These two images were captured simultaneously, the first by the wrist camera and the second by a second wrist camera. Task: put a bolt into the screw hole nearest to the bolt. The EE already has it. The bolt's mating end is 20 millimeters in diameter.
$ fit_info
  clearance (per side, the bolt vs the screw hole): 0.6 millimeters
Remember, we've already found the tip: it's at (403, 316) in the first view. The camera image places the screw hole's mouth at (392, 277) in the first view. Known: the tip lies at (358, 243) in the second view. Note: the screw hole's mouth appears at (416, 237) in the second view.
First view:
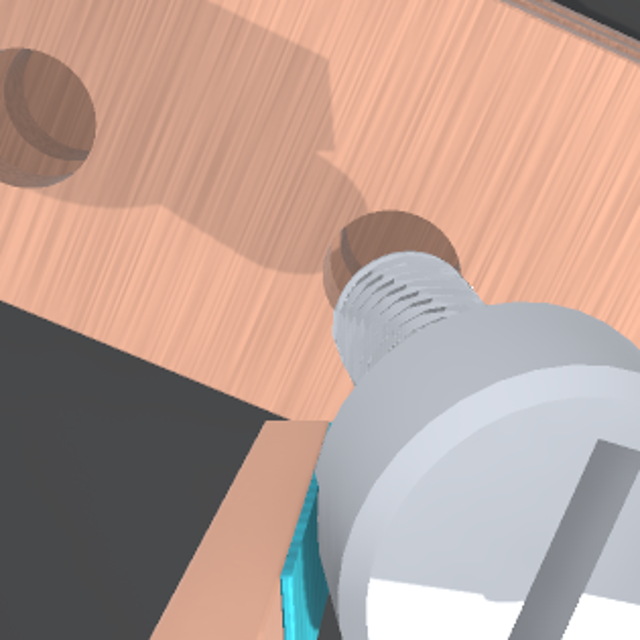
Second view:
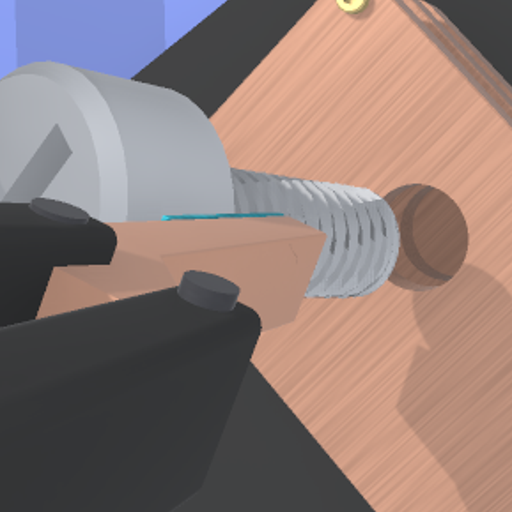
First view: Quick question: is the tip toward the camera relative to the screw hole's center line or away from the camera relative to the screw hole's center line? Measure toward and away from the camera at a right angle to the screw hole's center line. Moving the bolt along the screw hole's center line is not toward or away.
Toward

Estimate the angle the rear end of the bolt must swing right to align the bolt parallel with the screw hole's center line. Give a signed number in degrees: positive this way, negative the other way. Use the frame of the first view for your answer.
-17

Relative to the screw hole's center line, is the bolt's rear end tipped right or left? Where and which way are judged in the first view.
Right

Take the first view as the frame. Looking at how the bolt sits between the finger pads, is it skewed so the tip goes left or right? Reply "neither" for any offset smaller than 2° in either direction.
Left
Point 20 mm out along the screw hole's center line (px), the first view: (376, 325)
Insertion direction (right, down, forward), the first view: [0.00, -0.23, 0.97]
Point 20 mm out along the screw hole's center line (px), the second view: (376, 246)
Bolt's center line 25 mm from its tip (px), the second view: (252, 234)
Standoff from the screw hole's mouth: 19.5 mm
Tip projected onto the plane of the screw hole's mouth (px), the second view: (399, 235)
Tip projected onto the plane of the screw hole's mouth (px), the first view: (415, 270)

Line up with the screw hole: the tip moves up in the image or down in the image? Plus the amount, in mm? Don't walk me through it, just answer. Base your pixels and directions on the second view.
Down, 1.2 mm

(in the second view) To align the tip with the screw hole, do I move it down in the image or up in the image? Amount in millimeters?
Down, 1.2 mm
